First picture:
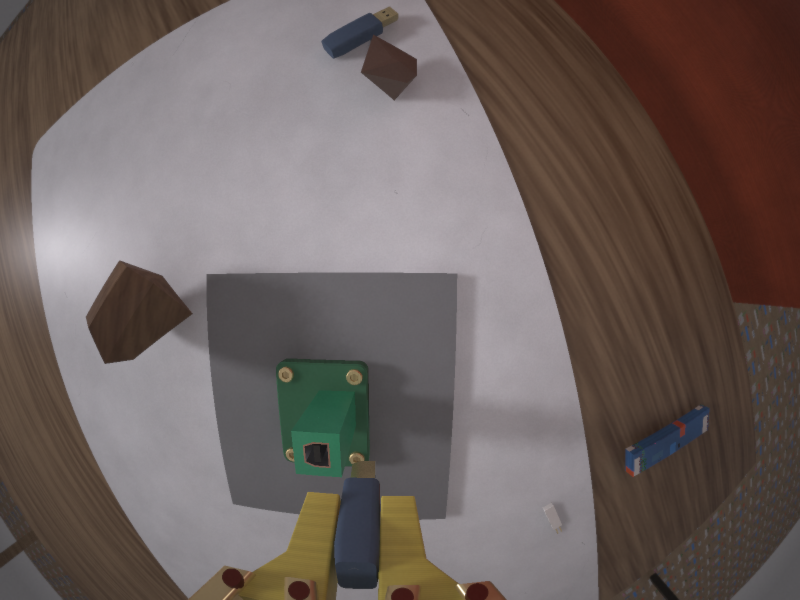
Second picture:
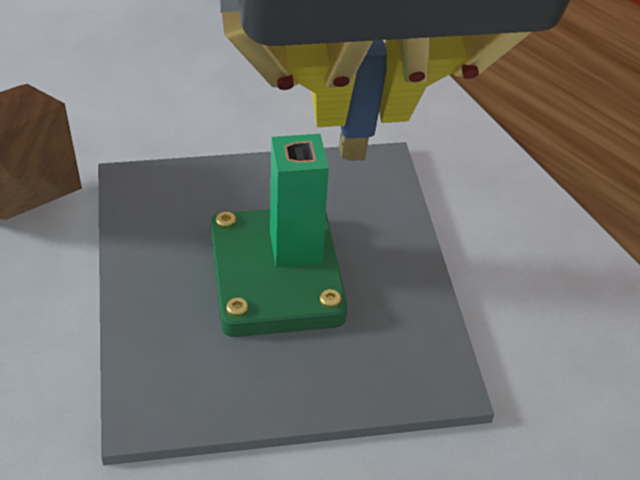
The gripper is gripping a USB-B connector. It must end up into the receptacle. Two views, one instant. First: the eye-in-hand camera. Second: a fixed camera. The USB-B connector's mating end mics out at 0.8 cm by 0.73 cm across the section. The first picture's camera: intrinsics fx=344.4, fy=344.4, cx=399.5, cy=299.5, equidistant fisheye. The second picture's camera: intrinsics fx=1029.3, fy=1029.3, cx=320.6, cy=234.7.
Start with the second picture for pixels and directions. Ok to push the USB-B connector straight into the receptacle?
No. Tilt the USB-B connector's tail end 3° to the left and 4° further from the camera, pivoting on its tip. Move the USB-B connector 16.2 mm to the left and 0.7 mm further from the camera. Then push it straight in.
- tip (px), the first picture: (364, 470)
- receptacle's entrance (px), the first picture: (316, 454)
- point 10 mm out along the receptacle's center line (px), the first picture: (309, 470)
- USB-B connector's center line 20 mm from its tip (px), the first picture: (361, 510)
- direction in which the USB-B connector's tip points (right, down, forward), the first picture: [-0.05, -0.13, 0.99]
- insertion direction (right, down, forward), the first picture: [-0.01, -0.05, 1.00]
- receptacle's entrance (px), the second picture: (299, 152)
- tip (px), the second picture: (351, 152)
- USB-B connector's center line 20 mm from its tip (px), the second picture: (359, 105)
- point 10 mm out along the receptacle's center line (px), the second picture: (300, 127)
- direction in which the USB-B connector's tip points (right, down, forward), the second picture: [-0.09, 0.64, 0.76]
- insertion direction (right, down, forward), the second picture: [-0.04, 0.69, 0.72]
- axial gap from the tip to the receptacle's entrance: 2.0 mm
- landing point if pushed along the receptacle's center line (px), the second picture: (351, 156)
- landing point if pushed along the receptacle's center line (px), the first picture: (364, 467)
